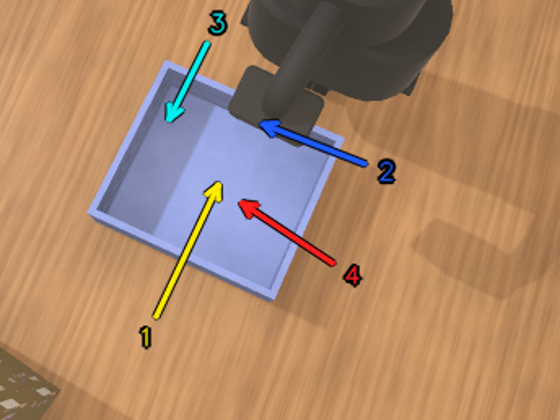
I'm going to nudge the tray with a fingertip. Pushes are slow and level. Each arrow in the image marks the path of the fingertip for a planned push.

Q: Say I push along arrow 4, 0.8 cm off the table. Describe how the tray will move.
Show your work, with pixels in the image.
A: The push goes from (332, 263) to (242, 203).
In the image, it goes mostly left.
The center of mass is at (217, 183).
The push's line passes through the center of mass.
Pushing left, through the center of mass, slides it with almost no turn.
Answer: It slides along with almost no turn.
